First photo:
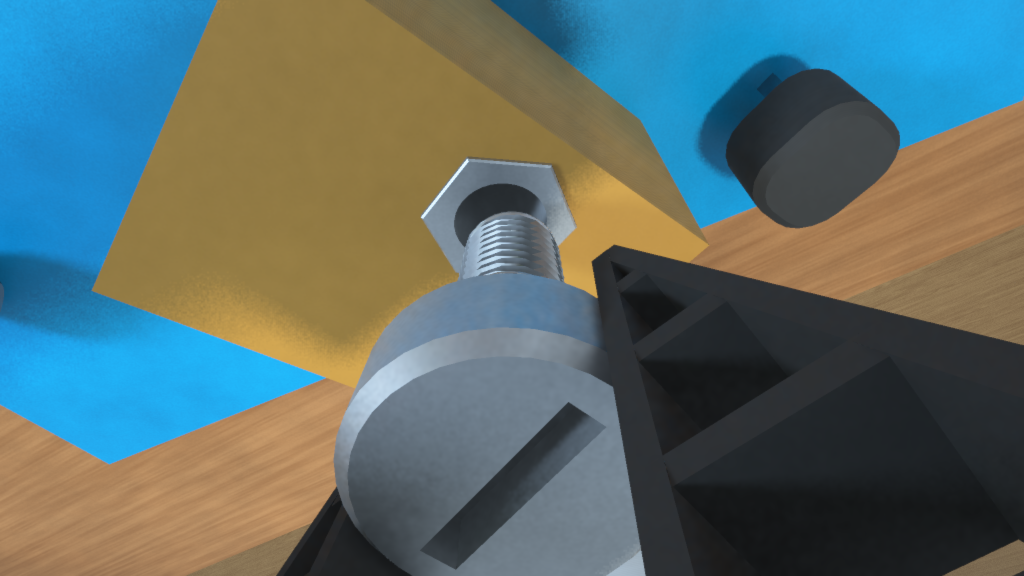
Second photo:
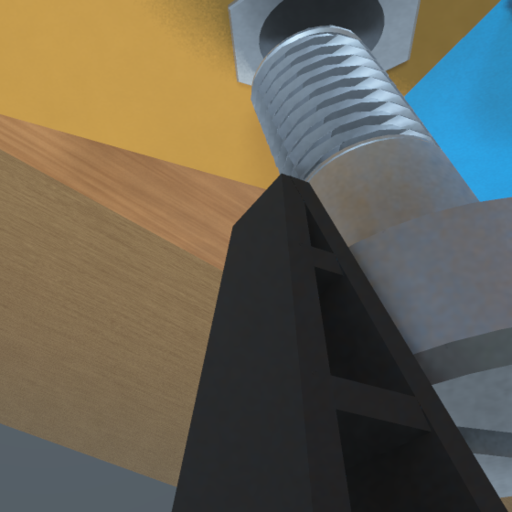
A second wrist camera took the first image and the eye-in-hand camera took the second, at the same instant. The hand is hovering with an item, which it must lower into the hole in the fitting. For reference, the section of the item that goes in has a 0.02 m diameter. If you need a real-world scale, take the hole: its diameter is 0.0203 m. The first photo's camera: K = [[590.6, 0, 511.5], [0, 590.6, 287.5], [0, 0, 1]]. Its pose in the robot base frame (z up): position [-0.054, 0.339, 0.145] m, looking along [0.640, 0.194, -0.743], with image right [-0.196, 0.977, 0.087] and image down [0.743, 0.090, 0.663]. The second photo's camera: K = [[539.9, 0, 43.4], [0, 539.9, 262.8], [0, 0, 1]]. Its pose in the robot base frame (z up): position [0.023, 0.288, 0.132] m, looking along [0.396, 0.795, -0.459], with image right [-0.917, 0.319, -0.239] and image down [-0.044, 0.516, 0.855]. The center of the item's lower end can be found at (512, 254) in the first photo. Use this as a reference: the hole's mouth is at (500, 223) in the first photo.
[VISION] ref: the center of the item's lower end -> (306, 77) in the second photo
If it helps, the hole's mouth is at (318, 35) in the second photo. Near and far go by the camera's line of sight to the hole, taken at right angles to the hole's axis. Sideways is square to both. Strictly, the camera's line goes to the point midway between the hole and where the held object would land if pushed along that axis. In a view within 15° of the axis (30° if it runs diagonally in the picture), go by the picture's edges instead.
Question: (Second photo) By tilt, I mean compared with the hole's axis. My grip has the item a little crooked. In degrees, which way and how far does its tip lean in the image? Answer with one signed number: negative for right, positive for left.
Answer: 16°
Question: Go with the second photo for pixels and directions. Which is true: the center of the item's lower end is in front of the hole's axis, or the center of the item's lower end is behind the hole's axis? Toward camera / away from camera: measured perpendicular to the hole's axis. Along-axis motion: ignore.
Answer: behind
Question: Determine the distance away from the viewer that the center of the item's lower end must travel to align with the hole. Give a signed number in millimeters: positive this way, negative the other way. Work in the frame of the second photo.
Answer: -2.0
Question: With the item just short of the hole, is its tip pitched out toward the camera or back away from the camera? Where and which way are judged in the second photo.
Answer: Back away from the camera
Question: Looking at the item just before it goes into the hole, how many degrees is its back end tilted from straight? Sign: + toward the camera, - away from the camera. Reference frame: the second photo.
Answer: +8°
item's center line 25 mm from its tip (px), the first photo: (511, 308)
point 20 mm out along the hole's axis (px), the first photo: (508, 283)
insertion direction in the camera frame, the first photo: [-0.09, -0.66, 0.74]
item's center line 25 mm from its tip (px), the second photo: (354, 165)
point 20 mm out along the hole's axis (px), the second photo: (318, 115)
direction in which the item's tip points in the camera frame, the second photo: [0.04, -0.75, 0.66]
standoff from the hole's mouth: 8.3 mm
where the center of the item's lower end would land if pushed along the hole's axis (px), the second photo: (307, 46)
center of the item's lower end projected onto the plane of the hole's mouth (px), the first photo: (508, 231)
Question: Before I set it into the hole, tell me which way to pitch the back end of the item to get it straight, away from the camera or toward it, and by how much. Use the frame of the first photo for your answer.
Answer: Away from the camera by 17°
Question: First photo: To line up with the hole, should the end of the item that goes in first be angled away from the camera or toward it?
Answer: toward
